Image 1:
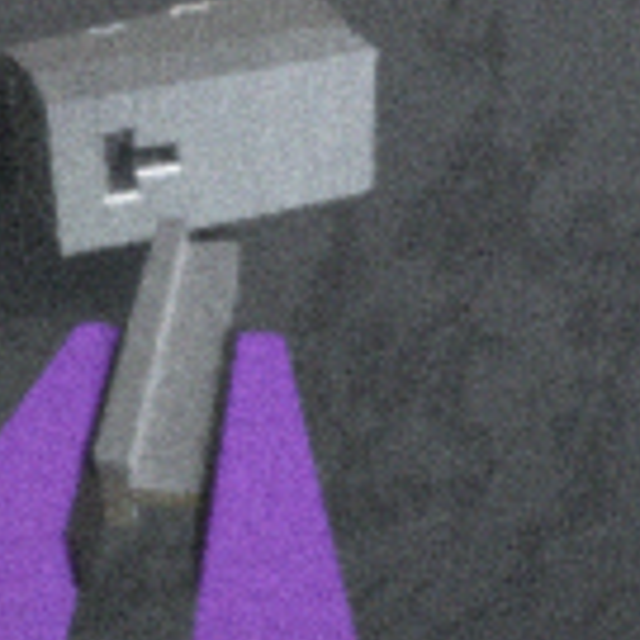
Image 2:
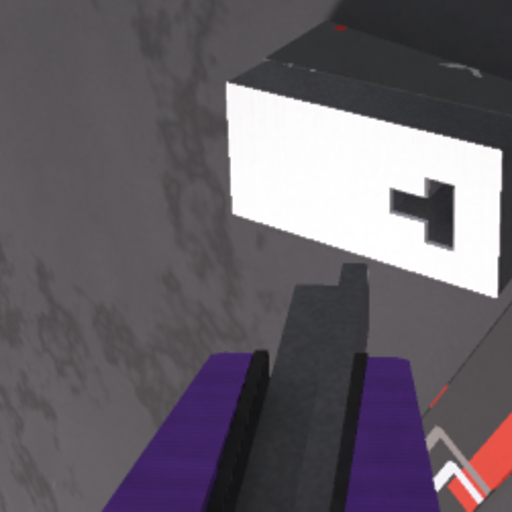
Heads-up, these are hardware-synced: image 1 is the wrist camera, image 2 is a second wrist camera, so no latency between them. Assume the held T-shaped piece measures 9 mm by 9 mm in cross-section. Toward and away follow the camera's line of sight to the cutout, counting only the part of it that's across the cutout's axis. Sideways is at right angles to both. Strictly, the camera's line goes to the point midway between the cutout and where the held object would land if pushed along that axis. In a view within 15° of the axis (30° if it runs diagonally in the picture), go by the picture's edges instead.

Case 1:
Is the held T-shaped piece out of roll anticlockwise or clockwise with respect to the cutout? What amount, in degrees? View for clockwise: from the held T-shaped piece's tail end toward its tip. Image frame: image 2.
0°
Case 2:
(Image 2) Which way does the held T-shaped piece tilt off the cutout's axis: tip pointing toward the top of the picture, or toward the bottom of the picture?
Up
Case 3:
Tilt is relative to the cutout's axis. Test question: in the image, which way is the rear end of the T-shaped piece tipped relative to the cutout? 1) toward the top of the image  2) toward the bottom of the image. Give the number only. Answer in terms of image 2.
2
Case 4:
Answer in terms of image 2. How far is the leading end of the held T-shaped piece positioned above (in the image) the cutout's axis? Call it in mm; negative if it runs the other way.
0.1
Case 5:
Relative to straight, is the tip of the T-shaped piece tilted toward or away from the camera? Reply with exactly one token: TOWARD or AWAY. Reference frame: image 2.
AWAY
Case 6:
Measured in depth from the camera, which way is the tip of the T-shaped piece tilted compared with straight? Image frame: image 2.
Away from the camera
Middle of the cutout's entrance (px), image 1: [142, 161]
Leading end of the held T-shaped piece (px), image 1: [200, 249]
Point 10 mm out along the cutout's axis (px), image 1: [165, 197]
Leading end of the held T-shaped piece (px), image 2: [332, 293]
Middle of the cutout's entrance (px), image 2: [421, 209]
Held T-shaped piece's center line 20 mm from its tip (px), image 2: [309, 408]
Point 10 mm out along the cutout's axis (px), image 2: [385, 243]
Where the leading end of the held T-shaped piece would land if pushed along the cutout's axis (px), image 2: [420, 209]
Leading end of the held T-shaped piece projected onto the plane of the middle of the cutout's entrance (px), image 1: [143, 161]
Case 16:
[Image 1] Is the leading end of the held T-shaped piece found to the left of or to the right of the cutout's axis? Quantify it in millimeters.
Right, 0.1 mm
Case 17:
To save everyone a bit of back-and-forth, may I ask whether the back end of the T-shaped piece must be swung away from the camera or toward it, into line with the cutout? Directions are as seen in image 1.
Away
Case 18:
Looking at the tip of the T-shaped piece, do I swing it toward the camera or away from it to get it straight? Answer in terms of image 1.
Toward
